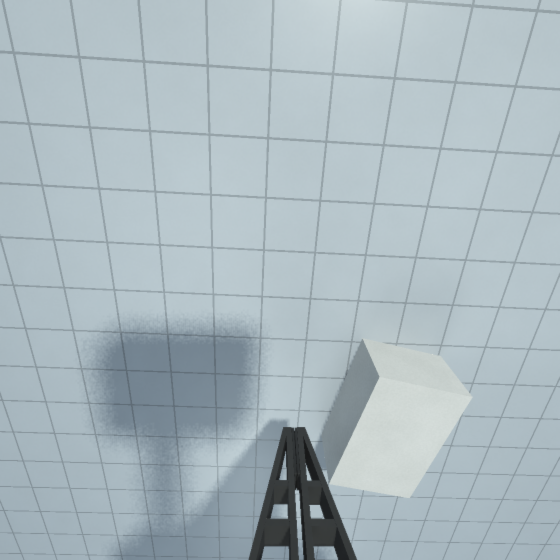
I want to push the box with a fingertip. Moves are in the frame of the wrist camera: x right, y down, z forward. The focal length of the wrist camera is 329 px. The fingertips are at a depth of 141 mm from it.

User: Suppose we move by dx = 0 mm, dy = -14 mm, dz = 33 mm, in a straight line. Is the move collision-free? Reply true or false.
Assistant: false

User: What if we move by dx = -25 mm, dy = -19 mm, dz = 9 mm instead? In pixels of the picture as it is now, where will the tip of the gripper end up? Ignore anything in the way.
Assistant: [238, 384]

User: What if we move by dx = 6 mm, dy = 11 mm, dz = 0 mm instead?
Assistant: [307, 460]

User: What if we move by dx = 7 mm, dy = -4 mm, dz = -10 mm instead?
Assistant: [312, 435]

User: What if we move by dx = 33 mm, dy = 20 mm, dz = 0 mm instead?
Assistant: [369, 481]
